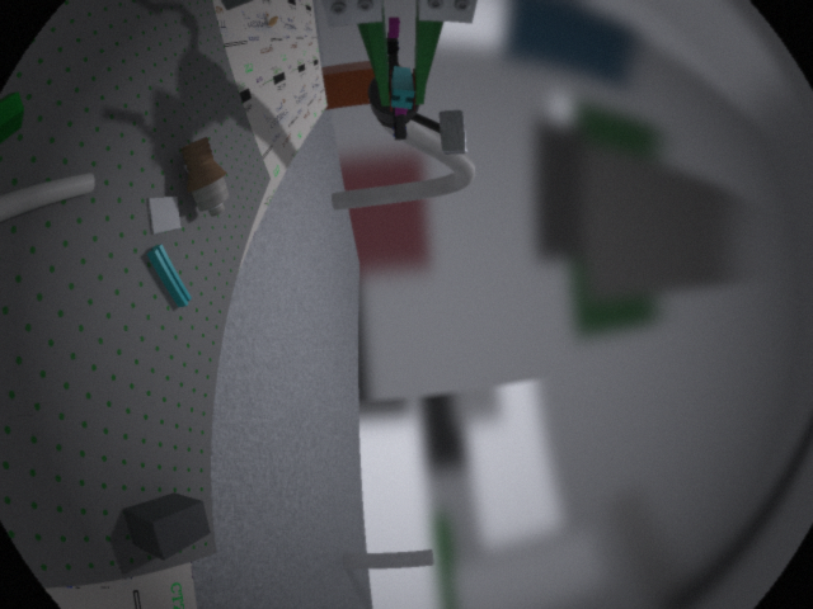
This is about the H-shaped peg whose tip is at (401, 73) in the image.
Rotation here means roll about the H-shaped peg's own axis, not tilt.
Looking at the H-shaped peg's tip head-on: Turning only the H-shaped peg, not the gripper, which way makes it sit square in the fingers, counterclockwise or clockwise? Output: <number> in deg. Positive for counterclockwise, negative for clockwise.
-10
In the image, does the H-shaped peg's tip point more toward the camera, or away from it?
away
